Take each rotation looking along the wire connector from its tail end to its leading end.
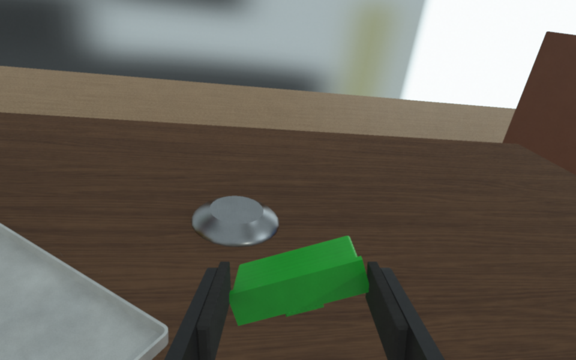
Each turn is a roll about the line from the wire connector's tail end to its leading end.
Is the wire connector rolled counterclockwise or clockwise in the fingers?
Counterclockwise

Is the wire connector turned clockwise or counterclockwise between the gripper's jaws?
Counterclockwise
